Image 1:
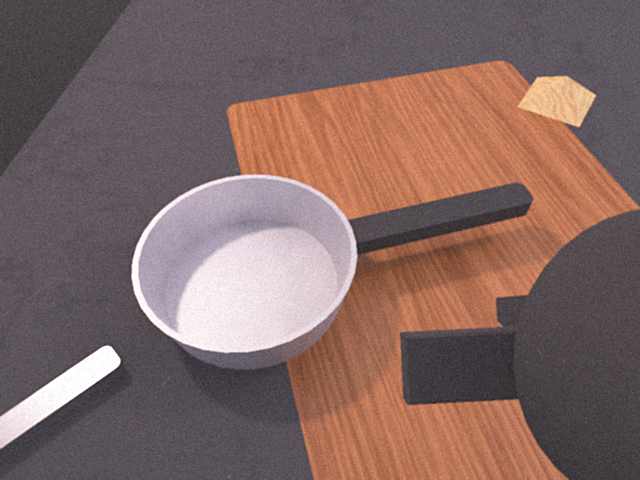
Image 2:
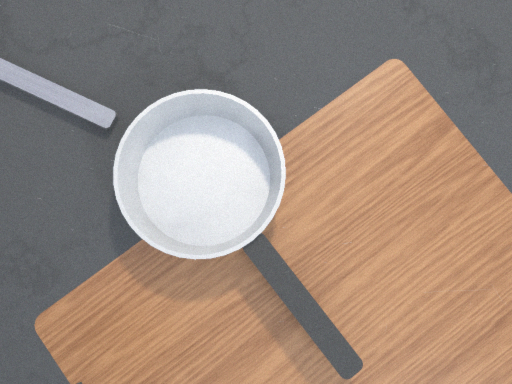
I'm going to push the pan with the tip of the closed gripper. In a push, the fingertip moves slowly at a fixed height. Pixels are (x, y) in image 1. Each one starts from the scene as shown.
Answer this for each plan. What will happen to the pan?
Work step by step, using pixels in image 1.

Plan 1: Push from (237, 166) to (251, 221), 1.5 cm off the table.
Center of mass: (265, 271)
The line of the push goes through the center of mass.
That leaves almost no lever to turn it.
Answer: It slides along with almost no turn.

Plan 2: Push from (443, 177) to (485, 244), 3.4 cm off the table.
Center of mass: (265, 271)
Looking along the push, its line passes 14.9 cm left of the center of mass.
Pushing on the left turns it clockwise.
Answer: It slides, and turns clockwise by about 20° (seen from above).

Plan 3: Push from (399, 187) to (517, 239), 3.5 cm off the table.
Center of mass: (265, 271)
Looking along the push, its line passes 10.7 cm left of the center of mass.
Pushing on the left turns it clockwise.
Answer: It slides, and turns clockwise by about 20° (seen from above).

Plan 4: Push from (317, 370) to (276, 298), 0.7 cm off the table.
Center of mass: (265, 271)
Looking along the push, its line passes 0.1 cm left of the center of mass.
That leaves almost no lever to turn it.
Answer: It slides along with almost no turn.

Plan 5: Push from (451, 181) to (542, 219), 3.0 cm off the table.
Center of mass: (265, 271)
Looking along the push, its line passes 14.0 cm left of the center of mass.
Pushing on the left turns it clockwise.
Answer: It slides, and turns clockwise by about 15° (seen from above).

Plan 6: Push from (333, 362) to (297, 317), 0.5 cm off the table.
Center of mass: (265, 271)
Looking along the push, its line passes 0.1 cm left of the center of mass.
That leaves almost no lever to turn it.
Answer: It slides along with almost no turn.

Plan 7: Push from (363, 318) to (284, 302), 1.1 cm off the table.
Center of mass: (265, 271)
Looking along the push, its line passes 2.0 cm left of the center of mass.
Pushing on the left turns it clockwise.
Answer: It slides, and turns clockwise by about 10° (seen from above).
